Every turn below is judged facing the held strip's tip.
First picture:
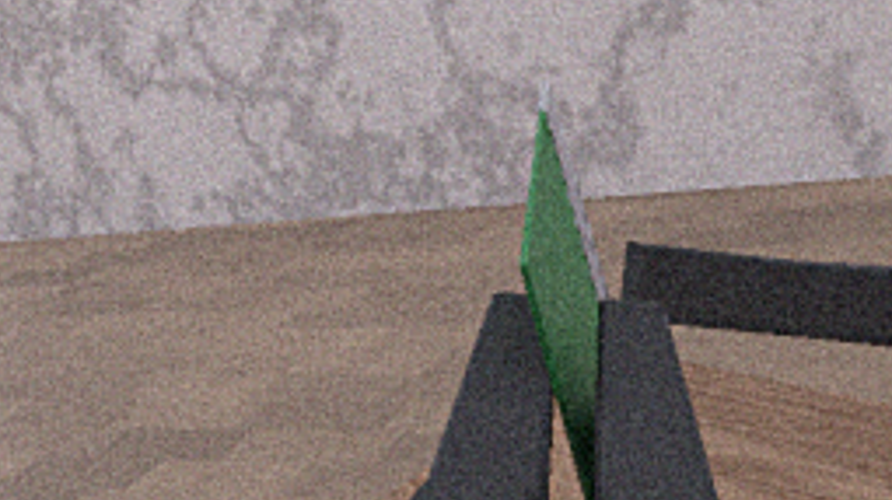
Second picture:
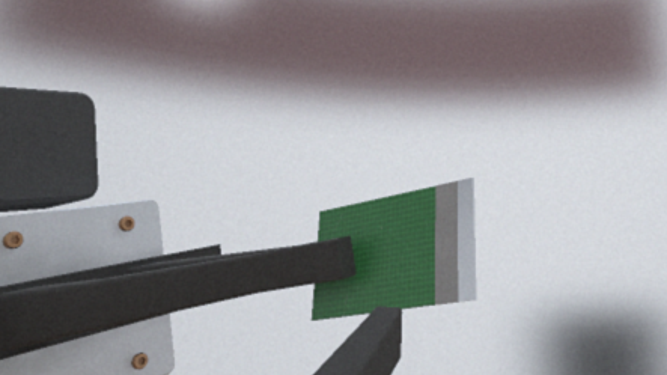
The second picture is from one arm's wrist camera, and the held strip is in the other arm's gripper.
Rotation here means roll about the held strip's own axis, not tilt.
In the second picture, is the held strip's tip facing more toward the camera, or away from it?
toward
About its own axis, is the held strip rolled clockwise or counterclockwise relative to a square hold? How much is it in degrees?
17.3° clockwise
